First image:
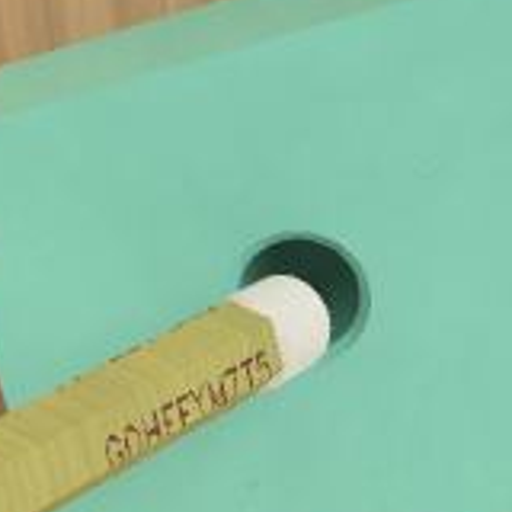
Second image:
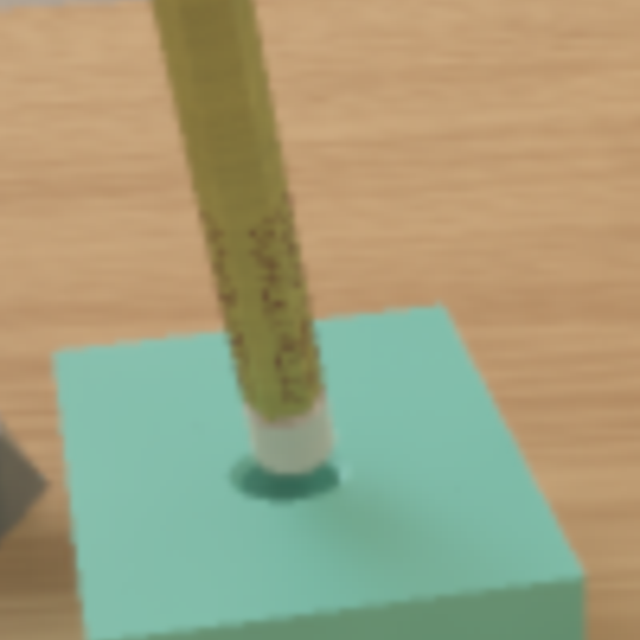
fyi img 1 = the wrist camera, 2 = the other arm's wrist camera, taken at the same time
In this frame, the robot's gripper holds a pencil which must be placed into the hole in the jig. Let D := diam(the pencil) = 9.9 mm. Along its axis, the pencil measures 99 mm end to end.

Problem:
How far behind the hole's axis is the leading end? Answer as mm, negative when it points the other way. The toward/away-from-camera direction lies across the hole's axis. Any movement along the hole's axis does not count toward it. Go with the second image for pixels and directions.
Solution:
-0.3
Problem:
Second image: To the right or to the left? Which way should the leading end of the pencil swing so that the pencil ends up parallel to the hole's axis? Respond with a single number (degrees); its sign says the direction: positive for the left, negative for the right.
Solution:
5
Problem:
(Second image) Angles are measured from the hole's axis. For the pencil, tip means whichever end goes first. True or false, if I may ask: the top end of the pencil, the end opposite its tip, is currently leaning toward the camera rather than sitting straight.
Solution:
True
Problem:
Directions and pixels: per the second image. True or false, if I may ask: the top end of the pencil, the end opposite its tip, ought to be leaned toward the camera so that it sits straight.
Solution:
False
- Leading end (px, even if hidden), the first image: (290, 320)
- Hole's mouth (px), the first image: (296, 300)
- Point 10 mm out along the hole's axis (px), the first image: (282, 334)
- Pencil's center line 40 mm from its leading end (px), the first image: (63, 445)
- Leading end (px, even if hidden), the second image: (294, 448)
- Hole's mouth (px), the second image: (288, 472)
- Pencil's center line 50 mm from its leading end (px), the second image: (228, 125)
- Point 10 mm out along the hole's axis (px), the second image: (283, 397)
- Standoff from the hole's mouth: 3.3 mm
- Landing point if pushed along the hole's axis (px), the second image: (296, 473)
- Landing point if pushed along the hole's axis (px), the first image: (294, 309)
